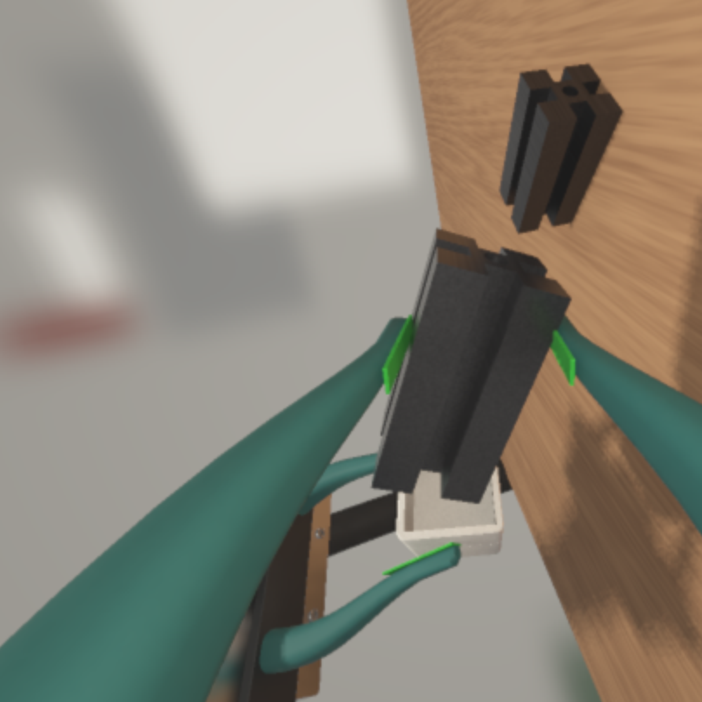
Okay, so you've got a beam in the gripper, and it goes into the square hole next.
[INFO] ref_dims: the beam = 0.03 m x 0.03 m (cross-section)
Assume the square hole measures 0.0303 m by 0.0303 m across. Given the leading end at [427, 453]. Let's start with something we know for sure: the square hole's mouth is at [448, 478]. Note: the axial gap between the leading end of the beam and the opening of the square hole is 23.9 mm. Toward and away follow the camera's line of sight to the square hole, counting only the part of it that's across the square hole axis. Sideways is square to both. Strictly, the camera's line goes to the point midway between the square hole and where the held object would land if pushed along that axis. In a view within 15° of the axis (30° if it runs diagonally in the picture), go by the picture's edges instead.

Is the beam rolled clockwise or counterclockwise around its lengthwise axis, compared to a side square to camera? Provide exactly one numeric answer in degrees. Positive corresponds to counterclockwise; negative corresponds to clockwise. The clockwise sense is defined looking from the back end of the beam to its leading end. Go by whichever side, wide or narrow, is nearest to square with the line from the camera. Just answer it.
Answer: 14
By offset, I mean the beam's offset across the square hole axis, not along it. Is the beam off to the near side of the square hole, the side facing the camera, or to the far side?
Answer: far
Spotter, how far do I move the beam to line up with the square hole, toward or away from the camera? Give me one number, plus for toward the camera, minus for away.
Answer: +2 mm
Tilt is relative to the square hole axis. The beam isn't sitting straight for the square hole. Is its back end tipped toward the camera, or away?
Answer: Away
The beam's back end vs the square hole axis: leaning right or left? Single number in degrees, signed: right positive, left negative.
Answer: 28
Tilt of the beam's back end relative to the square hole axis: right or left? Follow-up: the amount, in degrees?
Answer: 28 degrees right
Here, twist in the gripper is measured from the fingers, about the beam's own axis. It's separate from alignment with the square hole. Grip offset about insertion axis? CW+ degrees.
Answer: -5°
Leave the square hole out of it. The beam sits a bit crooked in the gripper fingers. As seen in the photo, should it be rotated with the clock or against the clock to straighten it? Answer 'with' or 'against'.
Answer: with
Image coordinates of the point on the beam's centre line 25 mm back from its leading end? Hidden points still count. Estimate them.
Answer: [450, 388]
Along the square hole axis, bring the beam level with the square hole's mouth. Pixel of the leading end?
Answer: [436, 477]
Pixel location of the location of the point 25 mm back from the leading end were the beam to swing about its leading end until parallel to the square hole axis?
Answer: [415, 419]
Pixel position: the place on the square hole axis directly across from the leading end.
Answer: [442, 455]
